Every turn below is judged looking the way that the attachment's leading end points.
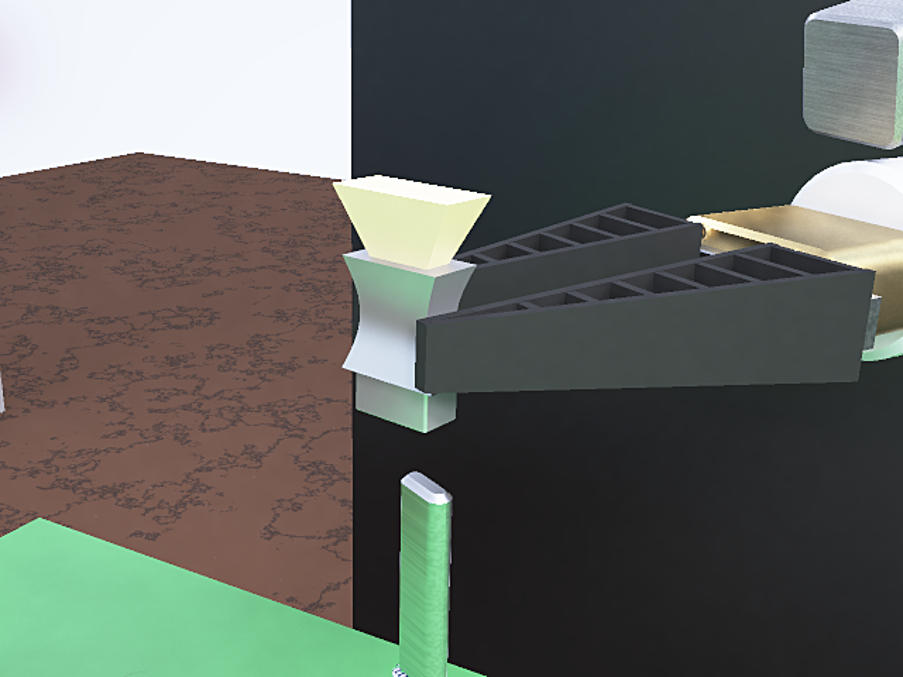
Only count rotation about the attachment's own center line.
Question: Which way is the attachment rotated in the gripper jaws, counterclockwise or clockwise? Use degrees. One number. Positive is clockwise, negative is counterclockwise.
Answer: -19
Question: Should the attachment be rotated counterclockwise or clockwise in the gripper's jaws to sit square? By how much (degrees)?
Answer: 19° clockwise
